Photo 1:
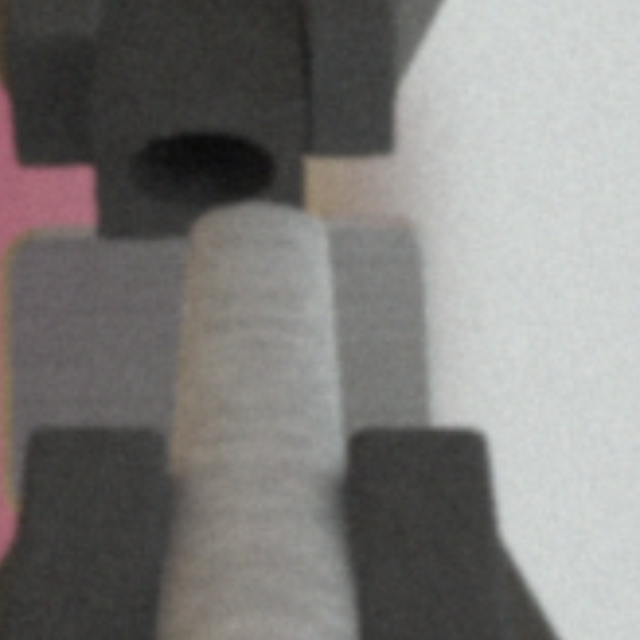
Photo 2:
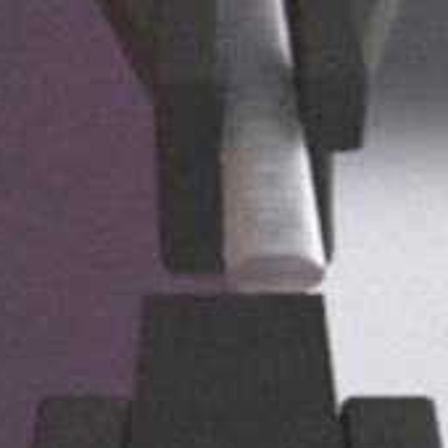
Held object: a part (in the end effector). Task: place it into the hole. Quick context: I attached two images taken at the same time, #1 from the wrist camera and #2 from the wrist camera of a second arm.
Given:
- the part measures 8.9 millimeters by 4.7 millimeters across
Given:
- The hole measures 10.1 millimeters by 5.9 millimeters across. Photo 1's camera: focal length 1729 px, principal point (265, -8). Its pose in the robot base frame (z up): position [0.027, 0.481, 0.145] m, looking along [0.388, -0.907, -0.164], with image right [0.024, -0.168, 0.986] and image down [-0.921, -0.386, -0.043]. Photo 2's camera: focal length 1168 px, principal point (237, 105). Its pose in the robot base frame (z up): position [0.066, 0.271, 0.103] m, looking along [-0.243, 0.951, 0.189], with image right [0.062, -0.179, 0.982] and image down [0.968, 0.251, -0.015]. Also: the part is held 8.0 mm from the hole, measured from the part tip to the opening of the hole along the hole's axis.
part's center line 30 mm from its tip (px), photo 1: (257, 517)
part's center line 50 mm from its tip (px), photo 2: (252, 42)
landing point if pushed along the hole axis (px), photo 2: (280, 335)
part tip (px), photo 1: (258, 236)
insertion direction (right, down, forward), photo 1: [-0.02, -0.36, 0.93]
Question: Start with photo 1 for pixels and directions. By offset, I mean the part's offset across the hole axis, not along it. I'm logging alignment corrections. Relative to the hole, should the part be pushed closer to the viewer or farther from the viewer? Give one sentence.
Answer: It should be pushed closer to the viewer.
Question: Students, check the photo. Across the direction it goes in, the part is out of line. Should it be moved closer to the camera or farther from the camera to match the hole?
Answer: Closer
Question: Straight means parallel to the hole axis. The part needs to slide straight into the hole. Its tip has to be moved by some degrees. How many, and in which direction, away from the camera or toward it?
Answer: 2 degrees, toward the camera.
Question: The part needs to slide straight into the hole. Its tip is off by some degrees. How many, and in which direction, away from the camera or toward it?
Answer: 2 degrees, away from the camera.
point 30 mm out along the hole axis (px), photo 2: (230, 153)
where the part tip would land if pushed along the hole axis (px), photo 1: (256, 180)
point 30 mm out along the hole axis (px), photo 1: (192, 426)
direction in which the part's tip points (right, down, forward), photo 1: [0.00, -0.32, 0.95]
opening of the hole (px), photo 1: (199, 171)
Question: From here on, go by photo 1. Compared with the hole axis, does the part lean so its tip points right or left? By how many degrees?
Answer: right, 1°
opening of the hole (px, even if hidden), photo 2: (233, 343)
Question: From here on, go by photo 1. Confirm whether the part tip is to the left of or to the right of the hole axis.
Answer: right
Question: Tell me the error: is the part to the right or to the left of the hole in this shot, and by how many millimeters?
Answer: To the right, 3.9 millimeters
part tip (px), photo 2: (276, 275)
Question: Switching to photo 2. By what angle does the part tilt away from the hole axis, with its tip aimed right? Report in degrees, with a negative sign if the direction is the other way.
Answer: 1
